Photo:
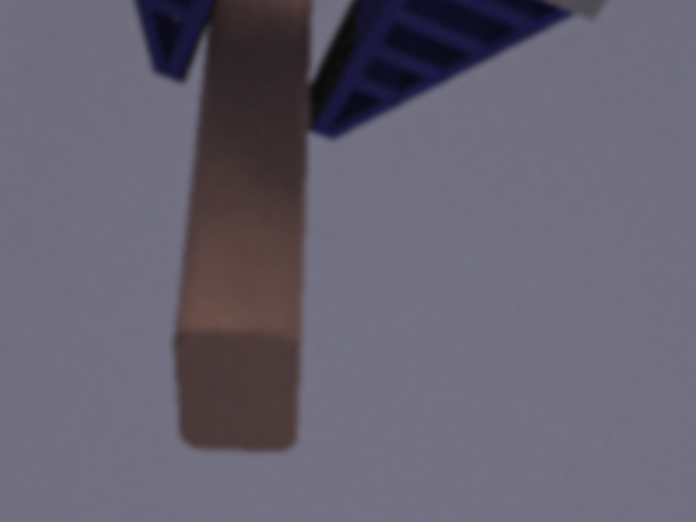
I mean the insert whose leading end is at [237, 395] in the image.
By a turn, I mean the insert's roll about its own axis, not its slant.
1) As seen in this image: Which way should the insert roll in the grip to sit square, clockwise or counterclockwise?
Clockwise

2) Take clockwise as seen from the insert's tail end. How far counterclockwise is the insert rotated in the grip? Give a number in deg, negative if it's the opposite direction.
-19

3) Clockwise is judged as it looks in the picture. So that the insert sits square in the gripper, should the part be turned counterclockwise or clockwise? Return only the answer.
Clockwise
